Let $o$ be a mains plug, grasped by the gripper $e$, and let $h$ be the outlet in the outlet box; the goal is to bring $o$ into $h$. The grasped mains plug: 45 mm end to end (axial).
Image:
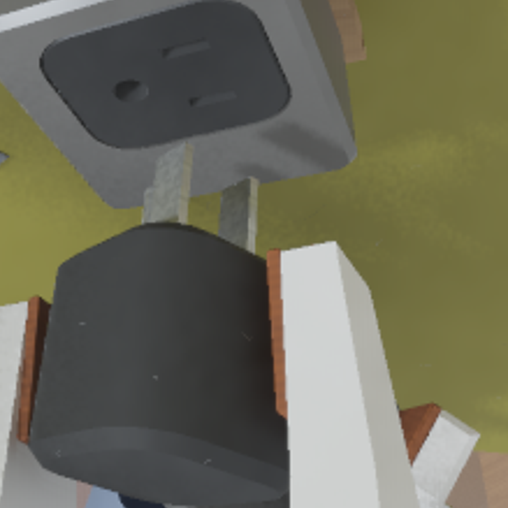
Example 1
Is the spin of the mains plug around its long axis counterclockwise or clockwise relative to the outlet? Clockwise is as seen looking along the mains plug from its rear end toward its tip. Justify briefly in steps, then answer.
Across its tip, its midline runs from (149, 160) to (219, 195)
Matched to the outlet, that would run from (168, 154) to (200, 200)
So it's rolled about 29° counterclockwise
Answer: counterclockwise
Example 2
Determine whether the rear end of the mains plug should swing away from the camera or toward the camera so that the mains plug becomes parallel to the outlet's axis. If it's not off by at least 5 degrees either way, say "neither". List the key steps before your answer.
If it were straight, the mains plug would be seen about 58° from end-on
It's seen about 60° from end-on
Its rear end leans 60 - 58 = 2° away from the camera, so its tip points toward the camera
Answer: neither
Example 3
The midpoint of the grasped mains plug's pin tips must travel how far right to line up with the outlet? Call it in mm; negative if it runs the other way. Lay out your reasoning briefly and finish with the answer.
Tip at (185, 178), outlet at (166, 82)
Gap along the axis ≈ 11.8 mm
Pushed straight in, it lands at (184, 115)
Its miss has a component of 18.0 px right
Scale that way ≈ 6.48 px/mm
Offset = 18.0 / 6.48 = 2.8 mm
Answer: -2.8
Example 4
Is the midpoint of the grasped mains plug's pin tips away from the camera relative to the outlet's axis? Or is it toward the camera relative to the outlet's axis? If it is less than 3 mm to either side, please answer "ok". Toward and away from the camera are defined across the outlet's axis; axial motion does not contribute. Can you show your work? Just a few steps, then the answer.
Tip at (185, 178), outlet at (166, 82)
Gap along the axis ≈ 11.8 mm
Pushed straight in, it lands at (184, 115)
Its miss has a component of 33.3 px away from the camera
Scale that way ≈ 3.87 px/mm
Offset = 33.3 / 3.87 = 8.6 mm
Answer: away
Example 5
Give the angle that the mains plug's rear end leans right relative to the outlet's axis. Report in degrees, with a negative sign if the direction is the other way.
-5
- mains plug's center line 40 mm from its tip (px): (160, 441)
